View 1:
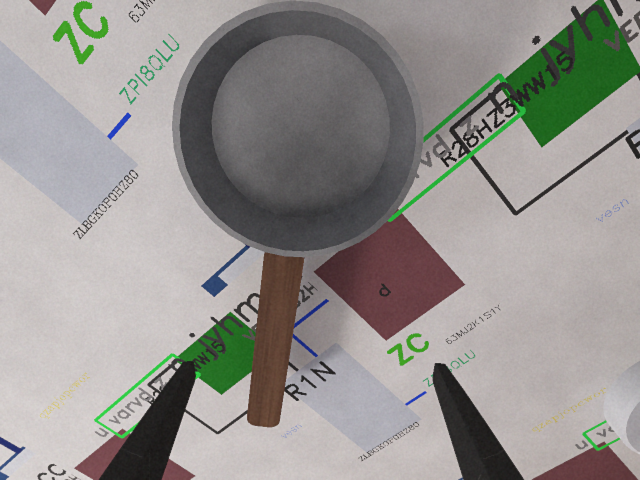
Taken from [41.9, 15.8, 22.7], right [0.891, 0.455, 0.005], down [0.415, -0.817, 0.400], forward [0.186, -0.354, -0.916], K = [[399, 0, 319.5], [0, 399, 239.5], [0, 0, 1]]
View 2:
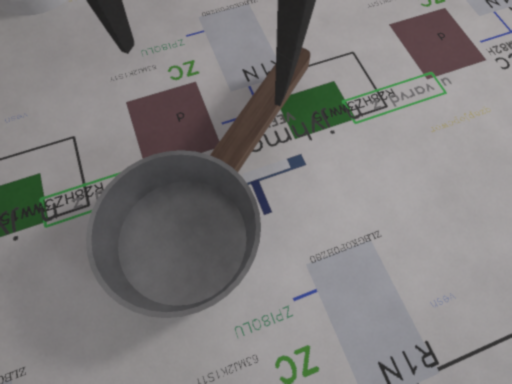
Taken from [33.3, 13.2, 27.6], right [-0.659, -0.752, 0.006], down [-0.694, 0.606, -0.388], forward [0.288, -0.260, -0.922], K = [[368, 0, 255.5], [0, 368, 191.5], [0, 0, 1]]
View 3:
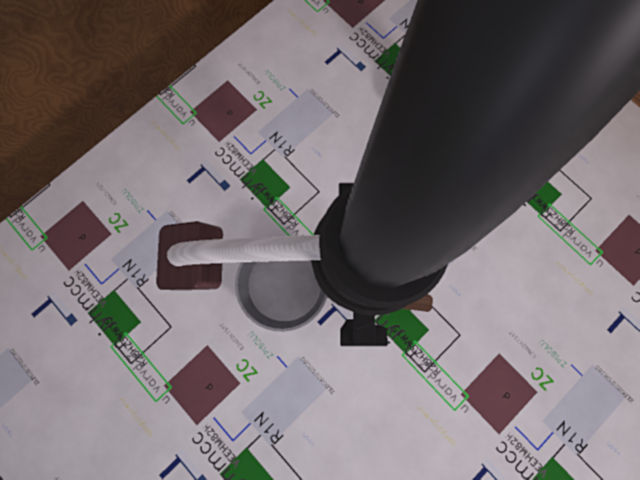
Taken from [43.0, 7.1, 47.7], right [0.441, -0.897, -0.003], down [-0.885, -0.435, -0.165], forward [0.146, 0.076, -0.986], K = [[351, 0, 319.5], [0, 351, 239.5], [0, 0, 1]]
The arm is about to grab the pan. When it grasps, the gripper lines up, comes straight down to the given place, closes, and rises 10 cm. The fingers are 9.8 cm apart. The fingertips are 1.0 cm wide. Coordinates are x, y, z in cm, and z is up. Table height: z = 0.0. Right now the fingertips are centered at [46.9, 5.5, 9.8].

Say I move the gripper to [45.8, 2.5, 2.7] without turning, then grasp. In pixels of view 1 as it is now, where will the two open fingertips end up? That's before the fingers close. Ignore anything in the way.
[193, 315] and [357, 316]

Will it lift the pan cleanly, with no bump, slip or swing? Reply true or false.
false

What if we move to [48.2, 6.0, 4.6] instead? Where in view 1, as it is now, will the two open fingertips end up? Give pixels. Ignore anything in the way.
[247, 303] and [432, 305]

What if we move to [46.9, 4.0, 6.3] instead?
[203, 342] and [398, 344]

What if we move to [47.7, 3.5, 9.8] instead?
[197, 408] and [423, 409]

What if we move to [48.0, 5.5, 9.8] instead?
[218, 378] and [454, 379]

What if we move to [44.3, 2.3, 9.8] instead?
[111, 400] and [341, 401]

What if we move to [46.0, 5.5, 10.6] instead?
[166, 375] and [419, 377]

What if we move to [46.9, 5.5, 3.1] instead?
[228, 286] and [402, 288]

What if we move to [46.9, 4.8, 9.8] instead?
[188, 381] and [423, 383]
